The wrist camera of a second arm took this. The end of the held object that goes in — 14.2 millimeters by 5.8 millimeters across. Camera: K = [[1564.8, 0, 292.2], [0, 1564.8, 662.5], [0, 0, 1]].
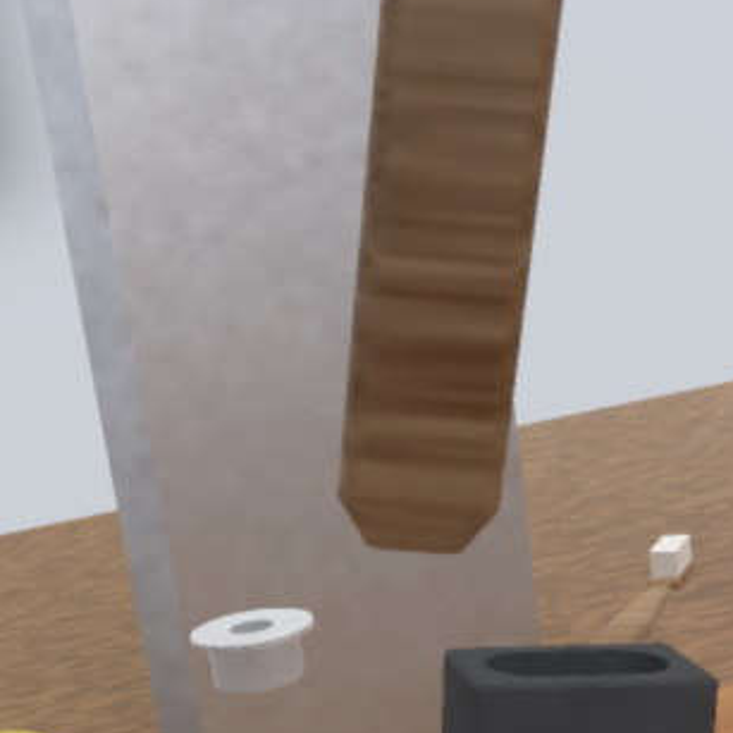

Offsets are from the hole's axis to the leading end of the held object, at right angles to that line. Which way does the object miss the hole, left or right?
left
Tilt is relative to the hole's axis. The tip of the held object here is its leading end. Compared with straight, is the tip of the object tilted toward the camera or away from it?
The tip is tilted 4° away from the camera.
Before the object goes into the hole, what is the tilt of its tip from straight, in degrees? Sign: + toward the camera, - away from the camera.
-4°
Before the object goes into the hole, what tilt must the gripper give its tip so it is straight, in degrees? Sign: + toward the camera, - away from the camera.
+4°
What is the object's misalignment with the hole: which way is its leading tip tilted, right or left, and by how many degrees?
Left, 5 degrees
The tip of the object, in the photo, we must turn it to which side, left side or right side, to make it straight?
right
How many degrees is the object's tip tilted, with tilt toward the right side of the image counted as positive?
-5°
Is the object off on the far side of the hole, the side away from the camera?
No
